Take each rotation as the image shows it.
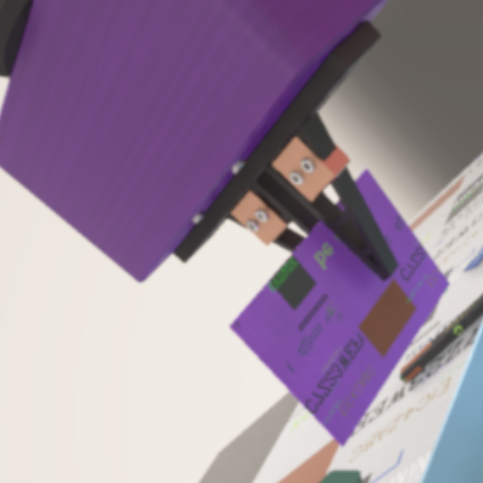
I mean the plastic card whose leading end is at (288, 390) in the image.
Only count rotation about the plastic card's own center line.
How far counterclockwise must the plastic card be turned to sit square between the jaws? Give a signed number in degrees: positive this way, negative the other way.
13
